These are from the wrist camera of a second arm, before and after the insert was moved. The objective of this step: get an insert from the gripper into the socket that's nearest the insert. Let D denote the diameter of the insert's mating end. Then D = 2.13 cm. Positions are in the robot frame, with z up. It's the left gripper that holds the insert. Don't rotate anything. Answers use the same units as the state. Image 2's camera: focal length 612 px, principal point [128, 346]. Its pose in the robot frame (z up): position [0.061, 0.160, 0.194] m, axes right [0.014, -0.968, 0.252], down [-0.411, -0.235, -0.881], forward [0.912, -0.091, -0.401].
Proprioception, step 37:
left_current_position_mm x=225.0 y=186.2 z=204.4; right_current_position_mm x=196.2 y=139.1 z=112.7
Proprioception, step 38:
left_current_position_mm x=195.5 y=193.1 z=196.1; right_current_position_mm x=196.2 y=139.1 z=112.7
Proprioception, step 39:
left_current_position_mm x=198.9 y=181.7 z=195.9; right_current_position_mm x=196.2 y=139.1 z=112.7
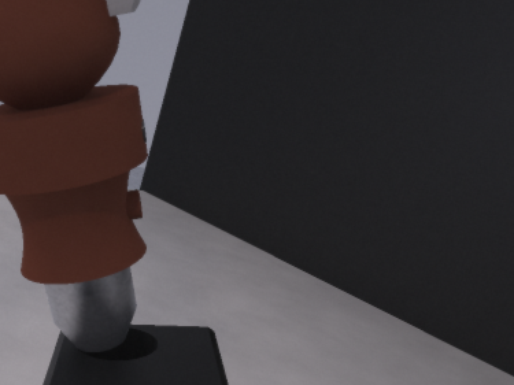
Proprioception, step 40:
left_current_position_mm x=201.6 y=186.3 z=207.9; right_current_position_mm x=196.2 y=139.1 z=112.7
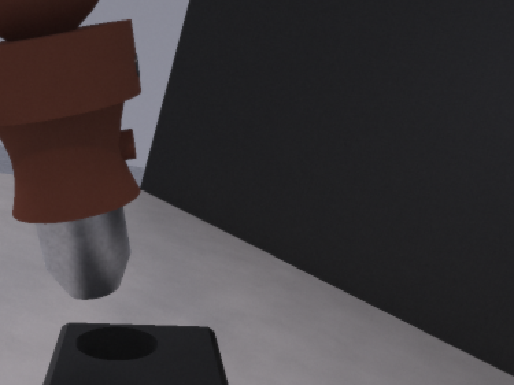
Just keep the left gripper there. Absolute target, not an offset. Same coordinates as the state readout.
x=201.6 y=186.3 z=207.9
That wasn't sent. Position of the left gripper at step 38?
x=195.5 y=193.1 z=196.1
